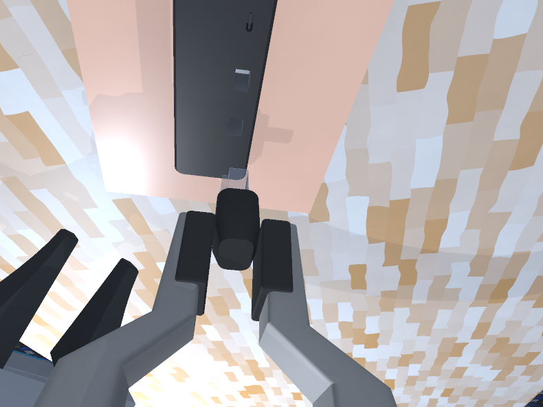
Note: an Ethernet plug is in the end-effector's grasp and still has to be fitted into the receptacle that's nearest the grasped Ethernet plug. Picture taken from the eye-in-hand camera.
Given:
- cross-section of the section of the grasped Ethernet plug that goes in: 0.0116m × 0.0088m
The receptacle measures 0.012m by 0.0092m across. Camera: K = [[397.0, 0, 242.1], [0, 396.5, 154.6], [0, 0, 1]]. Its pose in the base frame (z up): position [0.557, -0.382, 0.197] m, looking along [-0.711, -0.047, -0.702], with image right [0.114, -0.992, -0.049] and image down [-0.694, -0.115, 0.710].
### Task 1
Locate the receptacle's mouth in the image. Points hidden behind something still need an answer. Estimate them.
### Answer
[241, 80]
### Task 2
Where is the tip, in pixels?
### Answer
[237, 181]
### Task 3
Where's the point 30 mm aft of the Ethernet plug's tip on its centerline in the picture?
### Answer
[235, 241]
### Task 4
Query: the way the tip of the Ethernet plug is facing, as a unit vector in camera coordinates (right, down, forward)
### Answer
[0.00, -0.53, 0.85]
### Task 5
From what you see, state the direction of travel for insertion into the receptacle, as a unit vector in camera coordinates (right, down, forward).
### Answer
[0.05, -0.71, 0.70]
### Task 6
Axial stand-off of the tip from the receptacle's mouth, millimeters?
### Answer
60 mm
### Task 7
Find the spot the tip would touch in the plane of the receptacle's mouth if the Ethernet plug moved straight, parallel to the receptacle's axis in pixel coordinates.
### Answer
[244, 83]
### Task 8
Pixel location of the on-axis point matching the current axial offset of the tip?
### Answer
[233, 178]
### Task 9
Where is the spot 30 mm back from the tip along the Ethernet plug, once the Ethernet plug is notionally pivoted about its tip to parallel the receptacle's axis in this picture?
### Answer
[231, 256]
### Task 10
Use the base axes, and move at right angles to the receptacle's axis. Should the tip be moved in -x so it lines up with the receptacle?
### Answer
No
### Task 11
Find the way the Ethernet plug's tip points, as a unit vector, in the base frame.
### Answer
[-0.24, 0.02, -0.97]
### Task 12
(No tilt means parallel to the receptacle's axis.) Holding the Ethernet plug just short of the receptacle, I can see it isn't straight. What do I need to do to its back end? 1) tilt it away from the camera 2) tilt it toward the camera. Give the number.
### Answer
1
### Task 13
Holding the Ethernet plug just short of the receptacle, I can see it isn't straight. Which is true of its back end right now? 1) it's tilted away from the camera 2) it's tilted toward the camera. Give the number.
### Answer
2
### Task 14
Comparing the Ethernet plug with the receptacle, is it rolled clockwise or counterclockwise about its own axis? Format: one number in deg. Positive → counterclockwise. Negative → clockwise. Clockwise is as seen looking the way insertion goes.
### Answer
0
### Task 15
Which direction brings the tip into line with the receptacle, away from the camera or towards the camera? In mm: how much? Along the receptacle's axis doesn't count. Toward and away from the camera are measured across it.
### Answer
Towards, 1 mm
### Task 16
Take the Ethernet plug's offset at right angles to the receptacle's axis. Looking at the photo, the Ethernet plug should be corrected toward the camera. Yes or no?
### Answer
Yes
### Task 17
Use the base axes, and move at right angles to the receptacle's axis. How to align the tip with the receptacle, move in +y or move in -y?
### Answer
+y
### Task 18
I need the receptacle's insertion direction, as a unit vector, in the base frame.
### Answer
[0.00, 0.00, -1.00]
